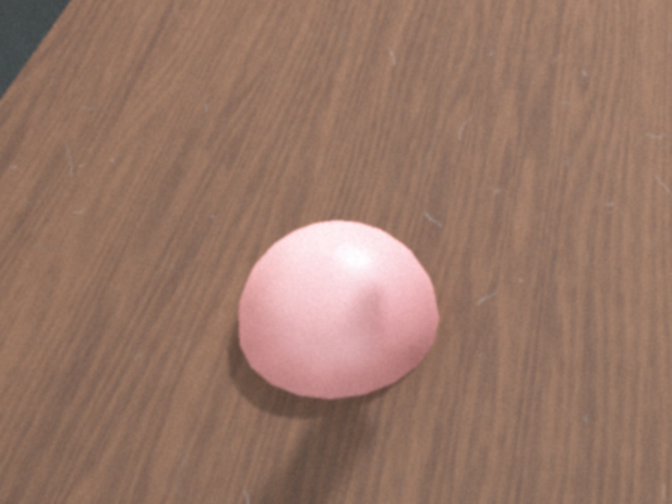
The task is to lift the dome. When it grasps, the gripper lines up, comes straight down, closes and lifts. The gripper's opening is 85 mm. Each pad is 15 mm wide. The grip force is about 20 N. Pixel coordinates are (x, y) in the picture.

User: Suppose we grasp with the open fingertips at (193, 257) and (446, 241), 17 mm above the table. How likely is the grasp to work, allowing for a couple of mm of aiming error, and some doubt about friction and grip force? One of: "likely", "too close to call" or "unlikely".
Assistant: too close to call
